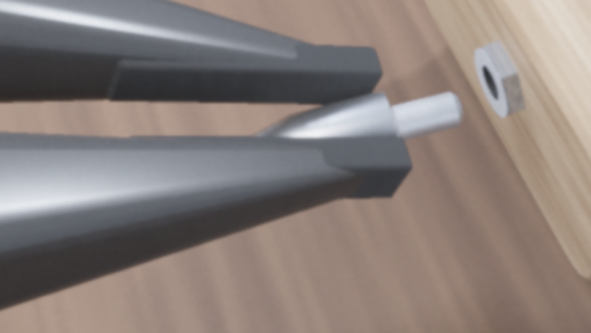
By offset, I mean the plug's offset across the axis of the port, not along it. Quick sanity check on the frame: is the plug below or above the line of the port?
Below

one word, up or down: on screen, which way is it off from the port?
down

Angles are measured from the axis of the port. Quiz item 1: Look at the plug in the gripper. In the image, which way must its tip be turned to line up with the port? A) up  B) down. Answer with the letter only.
A

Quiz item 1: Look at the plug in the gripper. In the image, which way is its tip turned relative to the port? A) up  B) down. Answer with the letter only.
B

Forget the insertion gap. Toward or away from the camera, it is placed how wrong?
Too much toward the camera

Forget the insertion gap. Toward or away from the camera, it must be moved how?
Away from the camera
